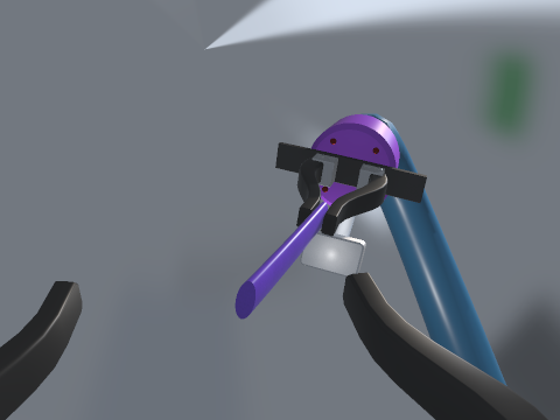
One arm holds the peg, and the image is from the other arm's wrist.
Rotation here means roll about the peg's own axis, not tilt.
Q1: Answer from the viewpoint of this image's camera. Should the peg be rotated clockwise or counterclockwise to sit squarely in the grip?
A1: Counterclockwise
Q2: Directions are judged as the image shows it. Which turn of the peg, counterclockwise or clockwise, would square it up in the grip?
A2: Counterclockwise
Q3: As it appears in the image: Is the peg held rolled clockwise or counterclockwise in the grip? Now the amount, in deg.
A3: 4 degrees clockwise
